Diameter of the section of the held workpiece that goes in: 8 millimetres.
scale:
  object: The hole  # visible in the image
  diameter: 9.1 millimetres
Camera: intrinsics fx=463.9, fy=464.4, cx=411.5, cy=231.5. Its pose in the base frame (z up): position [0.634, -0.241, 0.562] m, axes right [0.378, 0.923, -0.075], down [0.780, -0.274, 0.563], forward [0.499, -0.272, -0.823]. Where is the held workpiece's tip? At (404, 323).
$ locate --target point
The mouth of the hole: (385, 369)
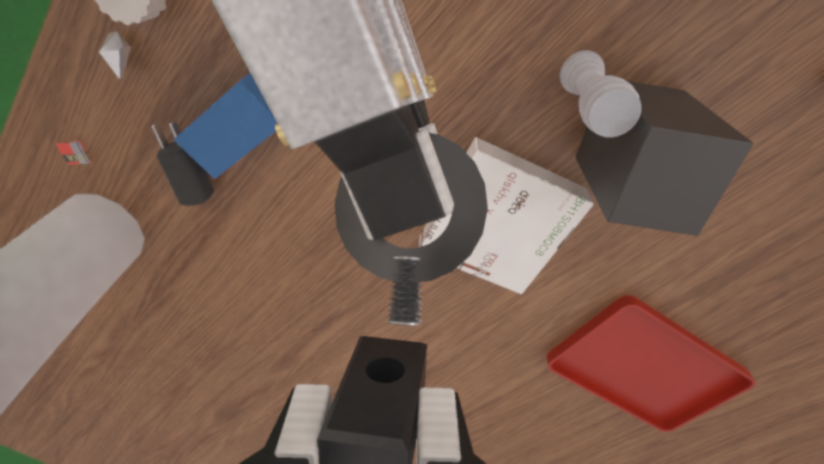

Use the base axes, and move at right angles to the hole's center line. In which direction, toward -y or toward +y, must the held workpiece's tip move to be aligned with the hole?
-y
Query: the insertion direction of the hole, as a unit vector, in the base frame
[0.90, -0.39, 0.21]
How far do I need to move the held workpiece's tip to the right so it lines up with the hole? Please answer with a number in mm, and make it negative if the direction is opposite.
-4.0
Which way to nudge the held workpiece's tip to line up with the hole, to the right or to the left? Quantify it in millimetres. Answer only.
left, 4.0 mm
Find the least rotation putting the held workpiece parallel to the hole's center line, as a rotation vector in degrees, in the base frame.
[11, 25, 0]
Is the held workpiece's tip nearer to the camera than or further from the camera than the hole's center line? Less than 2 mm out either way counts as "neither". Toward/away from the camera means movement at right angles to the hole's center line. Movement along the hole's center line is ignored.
neither
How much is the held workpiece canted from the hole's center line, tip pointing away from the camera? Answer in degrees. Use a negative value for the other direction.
-27.1
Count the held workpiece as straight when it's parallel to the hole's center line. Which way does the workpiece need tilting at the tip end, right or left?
Right
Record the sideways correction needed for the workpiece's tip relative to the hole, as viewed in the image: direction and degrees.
Right, 1.8°
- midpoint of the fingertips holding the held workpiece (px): (416, 212)
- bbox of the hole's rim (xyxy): [365, 357, 404, 383]
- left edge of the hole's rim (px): (365, 369)
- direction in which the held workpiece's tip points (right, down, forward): [-0.06, 0.99, -0.09]
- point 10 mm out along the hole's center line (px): (386, 333)
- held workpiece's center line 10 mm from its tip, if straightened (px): (405, 282)
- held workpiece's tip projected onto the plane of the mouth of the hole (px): (402, 370)
